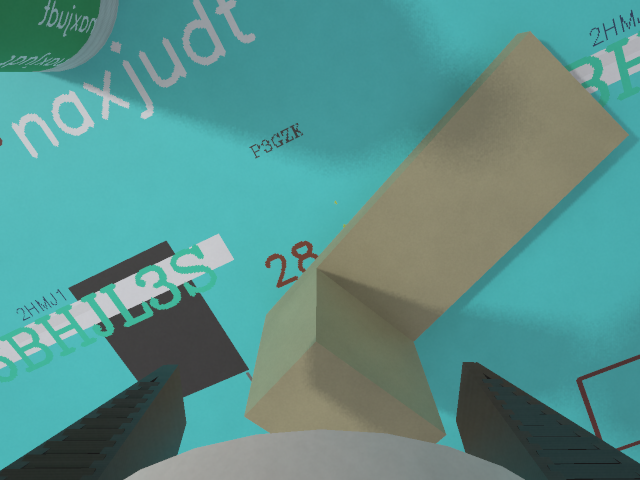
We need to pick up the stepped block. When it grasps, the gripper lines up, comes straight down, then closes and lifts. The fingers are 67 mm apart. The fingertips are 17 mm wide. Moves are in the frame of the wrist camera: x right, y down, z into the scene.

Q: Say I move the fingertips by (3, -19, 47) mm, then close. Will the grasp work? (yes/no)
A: no

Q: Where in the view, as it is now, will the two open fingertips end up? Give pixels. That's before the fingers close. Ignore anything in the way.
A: (232, 294) and (427, 292)

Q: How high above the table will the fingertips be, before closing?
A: 49 mm

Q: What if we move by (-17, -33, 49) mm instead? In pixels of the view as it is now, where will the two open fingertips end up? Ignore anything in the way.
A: (176, 251) and (368, 250)

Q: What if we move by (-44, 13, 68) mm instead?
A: (122, 368) and (294, 367)
